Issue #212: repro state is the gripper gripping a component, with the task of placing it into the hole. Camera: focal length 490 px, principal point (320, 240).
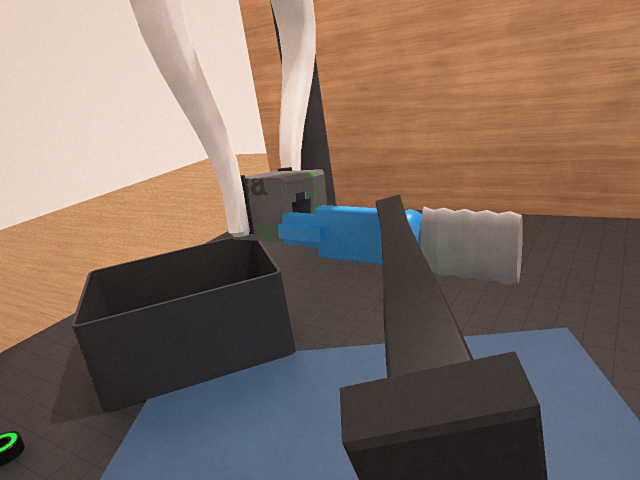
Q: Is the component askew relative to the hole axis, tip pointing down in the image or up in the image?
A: Up
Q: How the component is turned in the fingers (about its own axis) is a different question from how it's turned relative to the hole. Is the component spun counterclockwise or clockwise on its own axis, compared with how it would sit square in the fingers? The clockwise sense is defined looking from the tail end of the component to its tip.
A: Clockwise
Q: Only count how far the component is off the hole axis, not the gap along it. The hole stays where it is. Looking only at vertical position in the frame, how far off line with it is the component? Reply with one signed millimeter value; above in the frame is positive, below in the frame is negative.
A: -8 mm
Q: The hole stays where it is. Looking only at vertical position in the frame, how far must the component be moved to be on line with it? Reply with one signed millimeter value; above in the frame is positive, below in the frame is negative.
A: +8 mm
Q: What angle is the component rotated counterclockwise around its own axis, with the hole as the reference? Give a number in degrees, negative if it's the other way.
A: 1
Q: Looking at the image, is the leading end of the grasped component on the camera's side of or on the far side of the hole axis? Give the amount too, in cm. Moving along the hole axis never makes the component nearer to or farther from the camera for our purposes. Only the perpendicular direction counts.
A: 1.0 cm to the camera's side
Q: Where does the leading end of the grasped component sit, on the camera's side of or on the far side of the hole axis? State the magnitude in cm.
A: 1.0 cm to the camera's side
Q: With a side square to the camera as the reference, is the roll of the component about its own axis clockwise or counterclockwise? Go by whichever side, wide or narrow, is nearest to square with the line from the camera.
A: Counterclockwise
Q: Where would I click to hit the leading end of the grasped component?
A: (286, 228)
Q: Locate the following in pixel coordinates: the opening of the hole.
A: (302, 208)
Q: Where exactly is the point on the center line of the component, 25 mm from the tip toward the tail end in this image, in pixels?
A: (344, 233)
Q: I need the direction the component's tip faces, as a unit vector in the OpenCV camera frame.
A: [-0.84, -0.09, 0.54]
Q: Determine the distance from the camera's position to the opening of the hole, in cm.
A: 19.2 cm
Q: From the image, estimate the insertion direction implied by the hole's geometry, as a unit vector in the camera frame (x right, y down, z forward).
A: [-0.84, -0.04, 0.55]
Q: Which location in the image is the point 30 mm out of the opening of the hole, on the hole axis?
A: (370, 208)
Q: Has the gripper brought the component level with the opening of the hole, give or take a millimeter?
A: Yes
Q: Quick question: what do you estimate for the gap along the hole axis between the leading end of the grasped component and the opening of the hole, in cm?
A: 0.0
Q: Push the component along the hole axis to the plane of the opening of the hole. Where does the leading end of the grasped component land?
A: (286, 227)
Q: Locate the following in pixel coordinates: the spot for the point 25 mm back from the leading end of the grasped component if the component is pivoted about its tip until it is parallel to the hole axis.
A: (344, 230)
